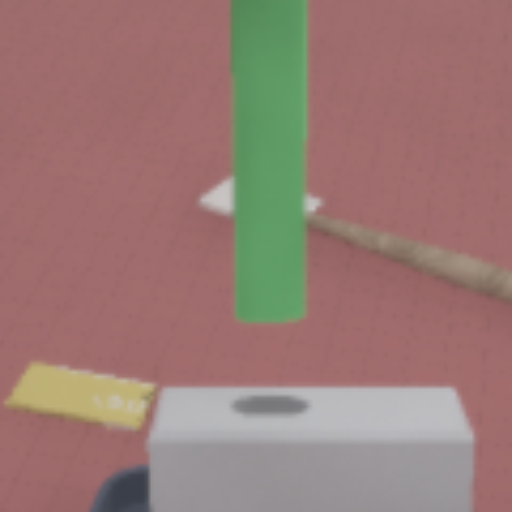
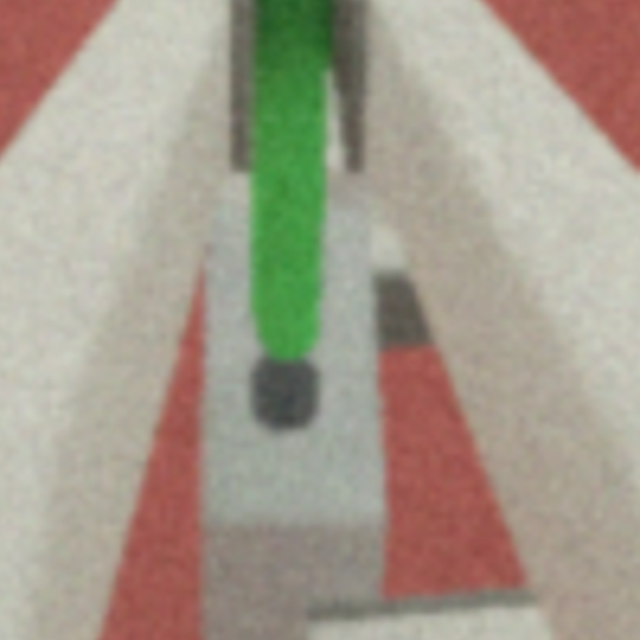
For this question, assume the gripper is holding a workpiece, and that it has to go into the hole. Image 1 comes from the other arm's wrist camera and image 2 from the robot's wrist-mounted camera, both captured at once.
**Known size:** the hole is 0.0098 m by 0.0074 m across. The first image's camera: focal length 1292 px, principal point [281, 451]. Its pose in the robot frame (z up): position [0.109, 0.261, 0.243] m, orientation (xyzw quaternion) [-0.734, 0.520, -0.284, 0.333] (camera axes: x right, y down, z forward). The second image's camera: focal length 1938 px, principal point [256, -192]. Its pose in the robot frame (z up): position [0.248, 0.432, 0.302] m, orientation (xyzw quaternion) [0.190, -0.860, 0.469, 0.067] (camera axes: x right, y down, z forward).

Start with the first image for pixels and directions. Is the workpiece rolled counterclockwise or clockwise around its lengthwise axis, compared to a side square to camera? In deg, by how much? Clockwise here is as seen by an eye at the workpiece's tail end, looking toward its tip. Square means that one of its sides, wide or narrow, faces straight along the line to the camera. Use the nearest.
Hard to tell from this view: somewhere between 9° clockwise and 20° counterclockwise. I'd look again from closer, or from another side.

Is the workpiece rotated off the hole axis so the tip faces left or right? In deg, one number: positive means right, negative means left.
0

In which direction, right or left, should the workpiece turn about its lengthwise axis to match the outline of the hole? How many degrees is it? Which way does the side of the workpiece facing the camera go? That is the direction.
15° left

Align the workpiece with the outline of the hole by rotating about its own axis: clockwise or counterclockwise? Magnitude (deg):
15° clockwise
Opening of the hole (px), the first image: [270, 405]
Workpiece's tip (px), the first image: [270, 315]
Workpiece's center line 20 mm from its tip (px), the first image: [269, 147]
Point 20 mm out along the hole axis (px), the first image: [269, 246]
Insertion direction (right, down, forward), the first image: [0.00, 0.93, 0.36]
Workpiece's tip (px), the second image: [285, 321]
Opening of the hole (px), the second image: [284, 390]
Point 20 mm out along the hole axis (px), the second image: [287, 268]
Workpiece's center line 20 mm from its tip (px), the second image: [288, 190]
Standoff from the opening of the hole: 11.5 mm
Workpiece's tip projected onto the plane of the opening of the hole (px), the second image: [283, 389]
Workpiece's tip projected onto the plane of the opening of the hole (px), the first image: [270, 405]

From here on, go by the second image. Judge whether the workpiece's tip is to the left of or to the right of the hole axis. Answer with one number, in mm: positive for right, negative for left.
-0.1
